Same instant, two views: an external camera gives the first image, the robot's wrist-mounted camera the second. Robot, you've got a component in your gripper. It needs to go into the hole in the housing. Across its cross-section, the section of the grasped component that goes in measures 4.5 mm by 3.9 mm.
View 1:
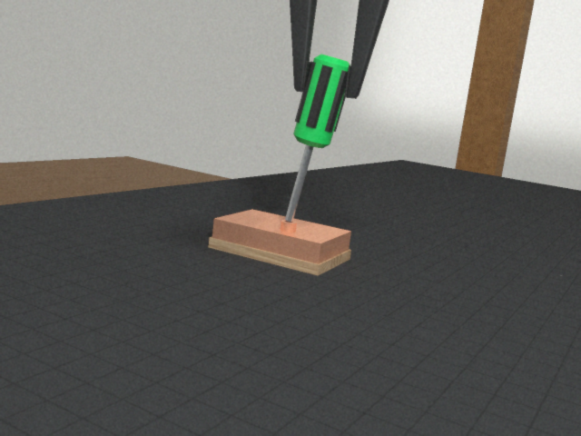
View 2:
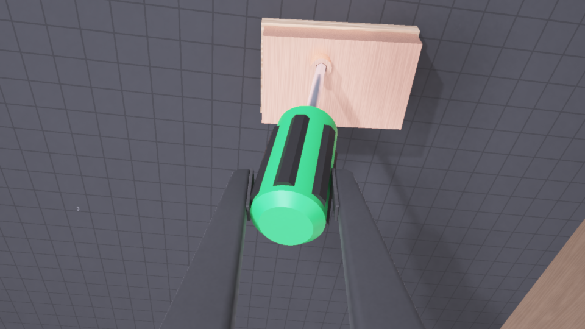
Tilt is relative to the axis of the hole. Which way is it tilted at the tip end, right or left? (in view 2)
right

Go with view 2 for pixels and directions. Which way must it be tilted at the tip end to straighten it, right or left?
left
